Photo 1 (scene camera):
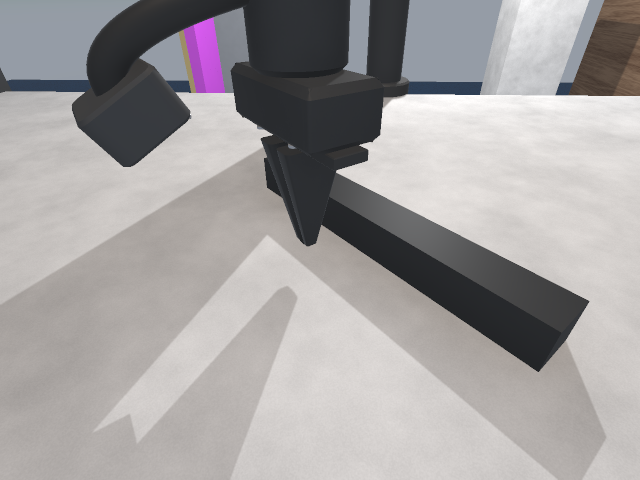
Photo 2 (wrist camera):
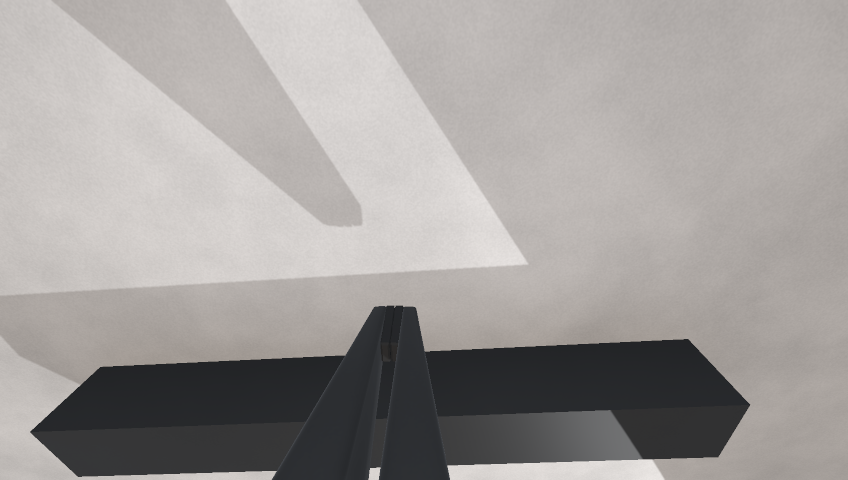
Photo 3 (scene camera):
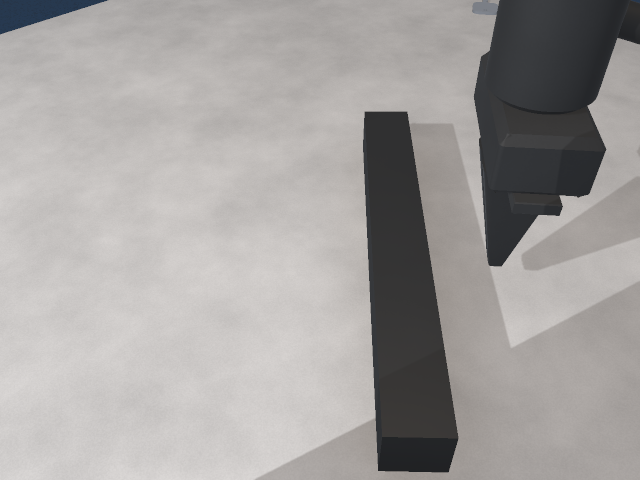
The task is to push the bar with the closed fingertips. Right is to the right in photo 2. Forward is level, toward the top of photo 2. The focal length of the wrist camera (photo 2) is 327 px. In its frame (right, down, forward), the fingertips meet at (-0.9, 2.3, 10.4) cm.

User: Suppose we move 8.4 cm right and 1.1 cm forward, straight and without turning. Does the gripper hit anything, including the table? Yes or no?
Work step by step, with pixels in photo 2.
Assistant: Path of the gripper's tip: (395, 313) to (674, 285)
Height above the table: 1.8 cm to 1.8 cm
Nothing is in the way.
Answer: No

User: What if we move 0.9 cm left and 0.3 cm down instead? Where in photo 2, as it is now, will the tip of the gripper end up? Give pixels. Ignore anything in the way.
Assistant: (369, 306)
